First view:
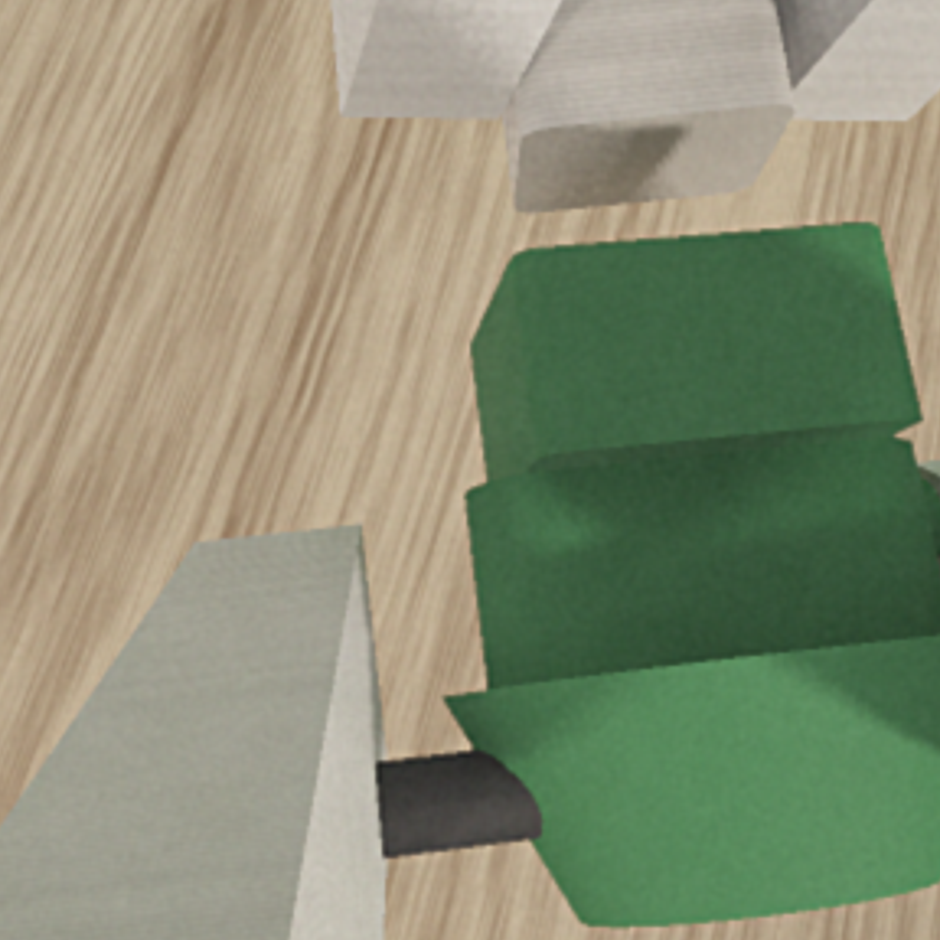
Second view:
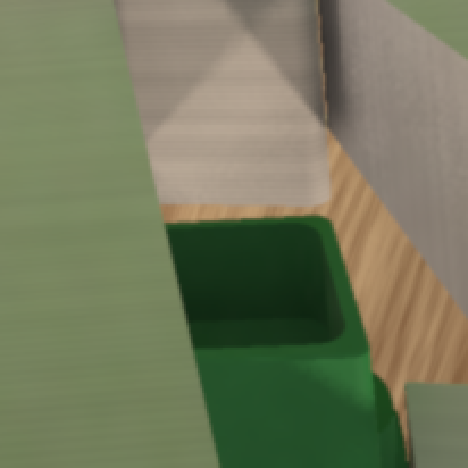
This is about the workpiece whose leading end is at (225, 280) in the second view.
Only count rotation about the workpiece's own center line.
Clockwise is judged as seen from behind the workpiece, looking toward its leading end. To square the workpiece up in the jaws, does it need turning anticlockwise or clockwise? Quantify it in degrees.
anticlockwise, 7°
